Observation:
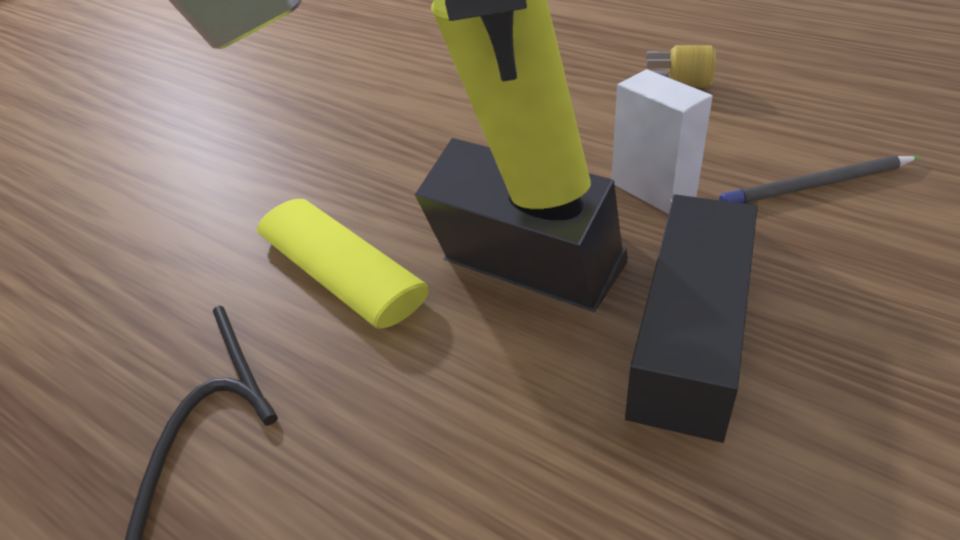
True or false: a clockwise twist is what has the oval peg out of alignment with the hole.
False
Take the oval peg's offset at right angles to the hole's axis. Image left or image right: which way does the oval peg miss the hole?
Image right
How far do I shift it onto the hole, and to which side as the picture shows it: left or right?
3.7 mm to the left
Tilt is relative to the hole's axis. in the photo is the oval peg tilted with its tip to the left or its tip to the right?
right
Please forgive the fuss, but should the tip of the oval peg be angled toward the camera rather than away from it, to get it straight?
Yes
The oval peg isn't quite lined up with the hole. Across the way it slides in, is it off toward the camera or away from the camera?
toward
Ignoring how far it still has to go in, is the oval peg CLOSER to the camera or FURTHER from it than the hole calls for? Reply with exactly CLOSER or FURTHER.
CLOSER
